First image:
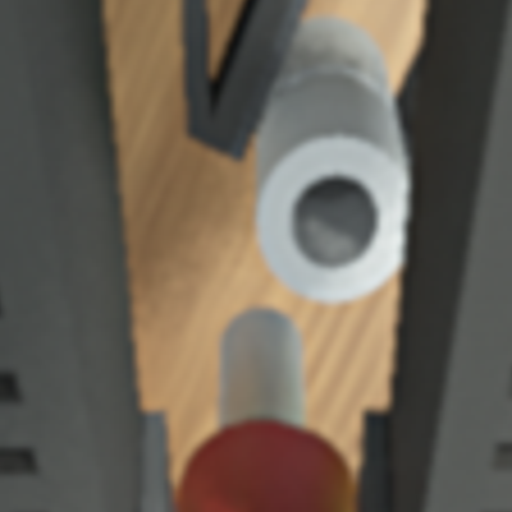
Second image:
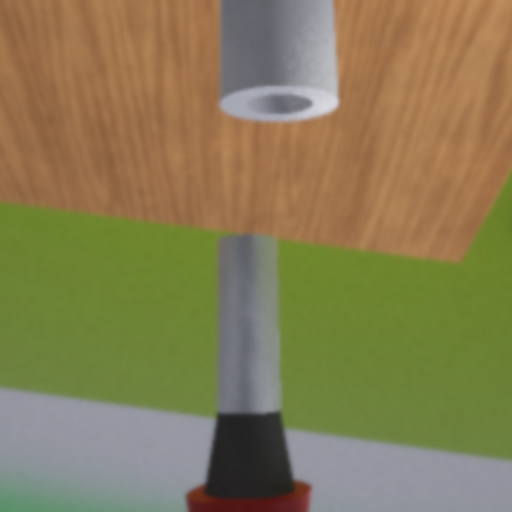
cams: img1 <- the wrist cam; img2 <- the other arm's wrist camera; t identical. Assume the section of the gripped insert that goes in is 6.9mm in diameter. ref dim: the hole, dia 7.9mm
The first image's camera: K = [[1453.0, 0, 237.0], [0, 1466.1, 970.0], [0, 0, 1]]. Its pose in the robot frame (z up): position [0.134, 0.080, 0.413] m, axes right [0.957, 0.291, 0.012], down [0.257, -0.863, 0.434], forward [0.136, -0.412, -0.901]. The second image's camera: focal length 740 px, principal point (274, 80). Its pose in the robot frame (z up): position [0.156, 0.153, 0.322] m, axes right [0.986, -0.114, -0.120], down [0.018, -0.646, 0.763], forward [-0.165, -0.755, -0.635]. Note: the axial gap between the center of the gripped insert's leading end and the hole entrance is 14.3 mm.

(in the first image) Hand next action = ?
Shift the gripped insert 6.7 mm right and 3.9 mm closer to the camera. Then slide it straight in.
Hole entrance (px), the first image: (334, 222)
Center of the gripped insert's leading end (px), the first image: (261, 346)
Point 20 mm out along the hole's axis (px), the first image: (343, 324)
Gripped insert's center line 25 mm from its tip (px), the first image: (263, 505)
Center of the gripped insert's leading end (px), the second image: (247, 237)
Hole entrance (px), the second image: (278, 104)
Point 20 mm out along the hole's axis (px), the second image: (283, 283)
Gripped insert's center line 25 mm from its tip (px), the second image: (249, 475)
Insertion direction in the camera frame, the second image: [-0.02, -0.94, 0.33]
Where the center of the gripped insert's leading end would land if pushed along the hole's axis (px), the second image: (246, 121)
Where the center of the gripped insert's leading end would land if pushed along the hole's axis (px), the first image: (261, 273)
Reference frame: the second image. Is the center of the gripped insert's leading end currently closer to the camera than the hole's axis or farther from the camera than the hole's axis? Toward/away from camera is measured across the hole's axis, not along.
Farther
